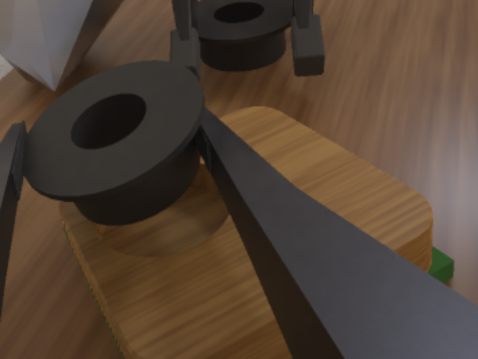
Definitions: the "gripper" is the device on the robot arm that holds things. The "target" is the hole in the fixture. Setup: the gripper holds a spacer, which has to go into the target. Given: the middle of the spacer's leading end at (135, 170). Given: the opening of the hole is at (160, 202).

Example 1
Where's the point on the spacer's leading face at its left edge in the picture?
(73, 196)

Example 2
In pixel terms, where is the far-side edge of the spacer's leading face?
(124, 132)

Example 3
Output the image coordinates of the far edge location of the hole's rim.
(149, 163)

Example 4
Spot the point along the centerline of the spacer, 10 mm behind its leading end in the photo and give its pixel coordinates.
(121, 145)

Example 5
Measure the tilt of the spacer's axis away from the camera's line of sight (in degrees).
51

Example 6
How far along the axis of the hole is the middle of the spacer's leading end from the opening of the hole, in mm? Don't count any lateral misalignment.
7 mm

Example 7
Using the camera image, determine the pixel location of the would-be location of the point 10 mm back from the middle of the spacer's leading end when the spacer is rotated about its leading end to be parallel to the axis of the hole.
(126, 141)

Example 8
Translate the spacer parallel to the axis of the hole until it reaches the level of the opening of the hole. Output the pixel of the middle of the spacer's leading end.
(140, 190)

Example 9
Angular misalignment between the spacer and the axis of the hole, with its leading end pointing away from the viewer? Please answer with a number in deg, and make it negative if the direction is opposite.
5

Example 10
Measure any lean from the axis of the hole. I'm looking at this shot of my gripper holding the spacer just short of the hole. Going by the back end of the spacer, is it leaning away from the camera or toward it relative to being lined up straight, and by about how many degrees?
Toward the camera, 5°

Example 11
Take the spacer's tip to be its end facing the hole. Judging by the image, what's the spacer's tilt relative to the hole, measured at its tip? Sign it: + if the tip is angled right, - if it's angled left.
10°

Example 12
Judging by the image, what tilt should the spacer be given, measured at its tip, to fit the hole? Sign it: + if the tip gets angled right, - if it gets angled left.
-10°

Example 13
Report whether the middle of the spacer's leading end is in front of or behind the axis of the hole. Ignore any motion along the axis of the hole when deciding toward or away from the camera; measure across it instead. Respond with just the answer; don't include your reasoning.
behind

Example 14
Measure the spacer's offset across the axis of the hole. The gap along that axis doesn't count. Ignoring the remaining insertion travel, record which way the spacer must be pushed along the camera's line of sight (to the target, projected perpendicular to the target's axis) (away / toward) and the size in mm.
Toward, 8 mm
